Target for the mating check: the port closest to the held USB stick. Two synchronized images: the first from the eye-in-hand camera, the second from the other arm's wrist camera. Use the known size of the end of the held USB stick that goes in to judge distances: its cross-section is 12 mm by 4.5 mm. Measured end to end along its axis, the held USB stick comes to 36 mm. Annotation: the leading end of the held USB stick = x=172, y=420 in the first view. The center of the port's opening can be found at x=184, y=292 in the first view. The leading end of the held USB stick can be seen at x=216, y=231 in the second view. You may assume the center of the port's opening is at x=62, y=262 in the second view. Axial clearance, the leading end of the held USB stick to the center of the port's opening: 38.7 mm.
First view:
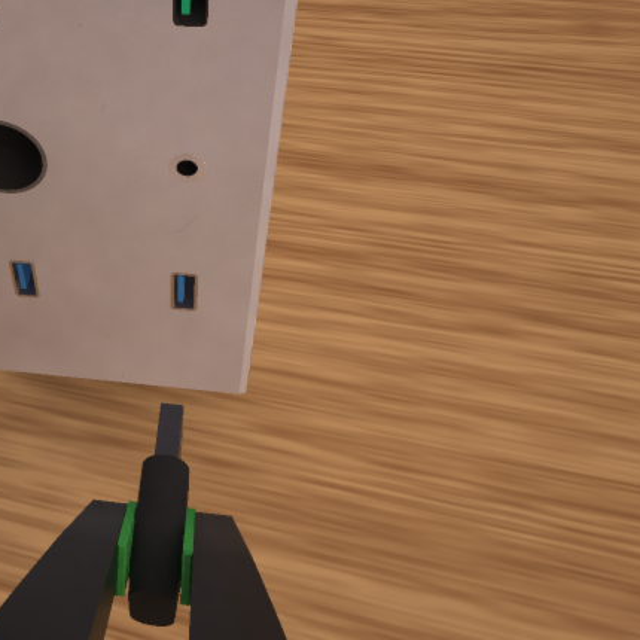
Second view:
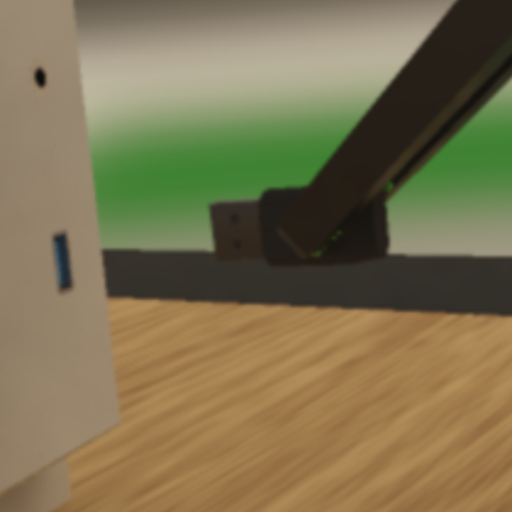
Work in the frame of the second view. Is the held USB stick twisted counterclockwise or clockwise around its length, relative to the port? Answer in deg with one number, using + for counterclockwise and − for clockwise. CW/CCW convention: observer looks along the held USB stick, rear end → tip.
0.0
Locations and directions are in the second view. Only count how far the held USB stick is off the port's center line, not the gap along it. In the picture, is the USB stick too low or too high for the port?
It's too high in the picture.
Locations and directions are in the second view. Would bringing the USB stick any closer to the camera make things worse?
Yes
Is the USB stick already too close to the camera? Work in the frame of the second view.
Yes
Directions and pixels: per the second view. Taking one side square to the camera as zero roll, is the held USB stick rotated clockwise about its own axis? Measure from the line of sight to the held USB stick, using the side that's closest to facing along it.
No
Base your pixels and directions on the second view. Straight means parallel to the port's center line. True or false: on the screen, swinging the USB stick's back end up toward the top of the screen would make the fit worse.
True
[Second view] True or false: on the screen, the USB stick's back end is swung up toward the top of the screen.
True
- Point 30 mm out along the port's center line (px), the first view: x=173, y=399
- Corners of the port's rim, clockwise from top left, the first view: x=174, y=274, x=194, y=276, x=193, y=308, x=173, y=307
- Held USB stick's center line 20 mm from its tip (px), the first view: x=161, y=516
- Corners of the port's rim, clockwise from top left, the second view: x=52, y=236, x=65, y=232, x=72, y=287, x=59, y=292
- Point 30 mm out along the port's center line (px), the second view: x=181, y=262
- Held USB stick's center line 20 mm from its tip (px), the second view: x=305, y=226
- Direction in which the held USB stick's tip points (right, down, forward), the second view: [-0.90, 0.01, 0.44]
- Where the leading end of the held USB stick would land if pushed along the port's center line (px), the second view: x=60, y=233
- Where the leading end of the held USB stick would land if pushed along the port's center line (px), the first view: x=185, y=274
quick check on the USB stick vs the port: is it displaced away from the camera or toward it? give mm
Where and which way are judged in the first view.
toward the camera, 6.5 mm
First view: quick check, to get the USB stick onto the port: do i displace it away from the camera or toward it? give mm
away from the camera, 6.5 mm
